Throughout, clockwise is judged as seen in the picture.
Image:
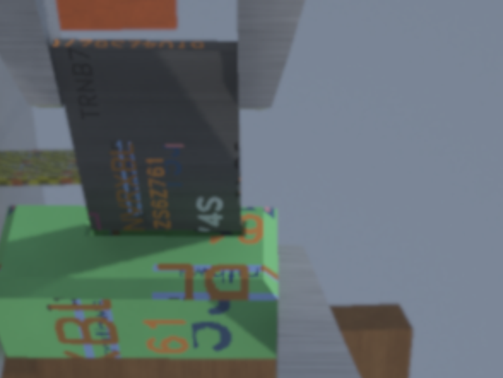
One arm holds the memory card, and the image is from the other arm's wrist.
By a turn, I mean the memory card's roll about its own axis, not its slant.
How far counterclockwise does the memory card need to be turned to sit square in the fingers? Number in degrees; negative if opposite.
0
